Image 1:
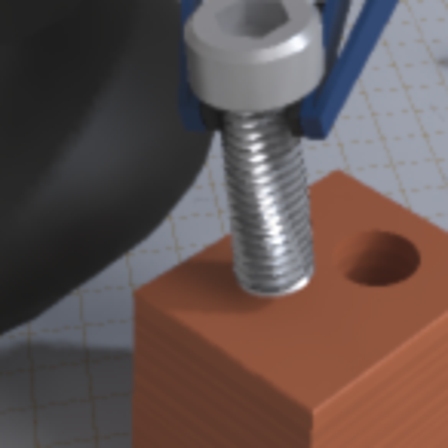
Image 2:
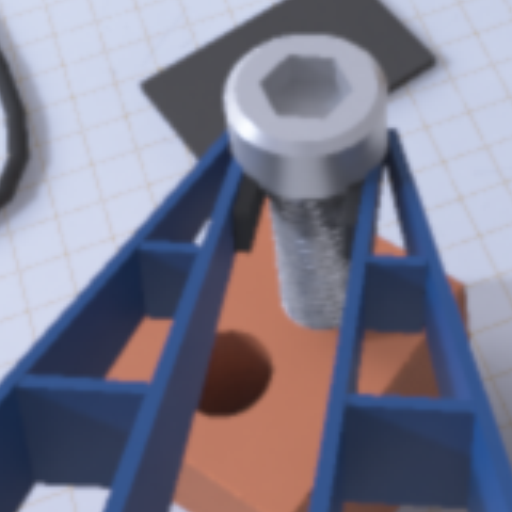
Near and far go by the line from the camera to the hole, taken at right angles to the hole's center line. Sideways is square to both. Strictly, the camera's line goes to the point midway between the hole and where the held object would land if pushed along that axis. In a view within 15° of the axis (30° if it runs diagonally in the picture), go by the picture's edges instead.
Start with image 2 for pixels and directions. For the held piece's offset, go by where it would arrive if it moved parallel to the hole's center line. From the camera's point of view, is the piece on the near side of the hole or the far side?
The far side.

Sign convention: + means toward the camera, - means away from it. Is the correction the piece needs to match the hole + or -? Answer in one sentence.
The correction is +.

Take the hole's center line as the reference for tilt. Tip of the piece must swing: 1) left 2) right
2

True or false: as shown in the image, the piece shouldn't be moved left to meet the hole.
False

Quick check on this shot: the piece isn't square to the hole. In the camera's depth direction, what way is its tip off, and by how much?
Toward the camera, 2°

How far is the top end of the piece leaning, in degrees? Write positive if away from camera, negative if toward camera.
+2°

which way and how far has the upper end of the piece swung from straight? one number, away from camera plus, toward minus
+2°
